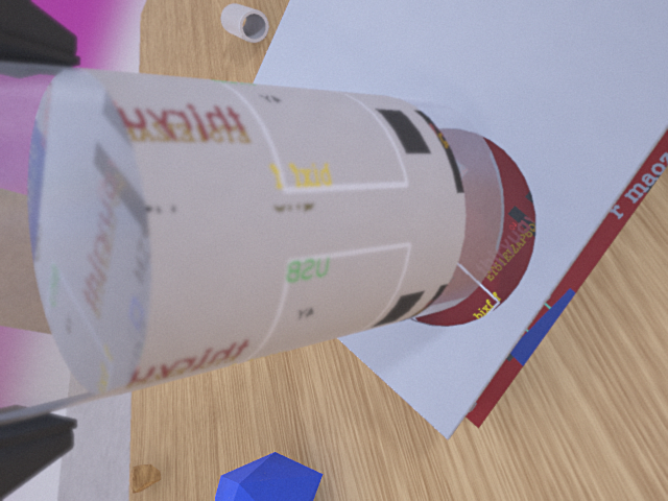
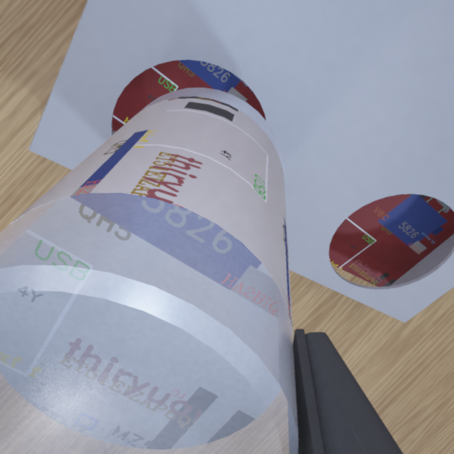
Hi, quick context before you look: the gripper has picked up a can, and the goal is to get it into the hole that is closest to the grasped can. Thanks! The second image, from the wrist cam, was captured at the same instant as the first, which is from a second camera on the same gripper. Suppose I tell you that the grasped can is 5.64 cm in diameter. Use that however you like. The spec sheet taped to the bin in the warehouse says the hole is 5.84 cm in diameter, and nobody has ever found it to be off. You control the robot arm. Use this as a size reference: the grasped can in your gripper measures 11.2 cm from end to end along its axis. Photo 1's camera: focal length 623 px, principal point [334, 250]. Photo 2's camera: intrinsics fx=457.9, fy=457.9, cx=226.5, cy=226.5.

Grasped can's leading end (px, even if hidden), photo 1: [417, 207]
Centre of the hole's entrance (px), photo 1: [437, 227]
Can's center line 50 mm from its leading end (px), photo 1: [264, 220]
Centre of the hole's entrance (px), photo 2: [189, 137]
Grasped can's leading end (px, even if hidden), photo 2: [202, 169]
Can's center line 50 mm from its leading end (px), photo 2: [174, 236]
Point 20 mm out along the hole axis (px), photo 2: [187, 166]
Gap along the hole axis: 17.9 mm
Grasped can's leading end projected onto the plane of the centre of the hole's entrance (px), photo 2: [203, 143]
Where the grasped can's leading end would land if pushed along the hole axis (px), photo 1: [446, 210]

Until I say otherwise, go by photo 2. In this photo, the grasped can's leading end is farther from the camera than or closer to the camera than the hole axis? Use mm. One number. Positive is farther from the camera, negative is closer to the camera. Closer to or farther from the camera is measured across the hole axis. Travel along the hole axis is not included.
2.2

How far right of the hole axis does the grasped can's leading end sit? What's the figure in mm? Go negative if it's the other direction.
5.3

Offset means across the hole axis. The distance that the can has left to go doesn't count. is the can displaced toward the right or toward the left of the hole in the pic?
toward the right

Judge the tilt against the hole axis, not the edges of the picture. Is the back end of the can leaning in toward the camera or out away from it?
toward

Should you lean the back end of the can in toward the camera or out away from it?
away

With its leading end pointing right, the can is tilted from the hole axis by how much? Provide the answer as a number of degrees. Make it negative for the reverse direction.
7

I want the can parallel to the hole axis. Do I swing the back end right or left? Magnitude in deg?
Right, 7°

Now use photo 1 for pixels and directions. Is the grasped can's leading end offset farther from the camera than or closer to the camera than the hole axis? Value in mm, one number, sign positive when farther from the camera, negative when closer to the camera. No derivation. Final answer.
-2.4

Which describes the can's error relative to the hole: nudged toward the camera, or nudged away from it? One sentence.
It's nudged toward the camera.
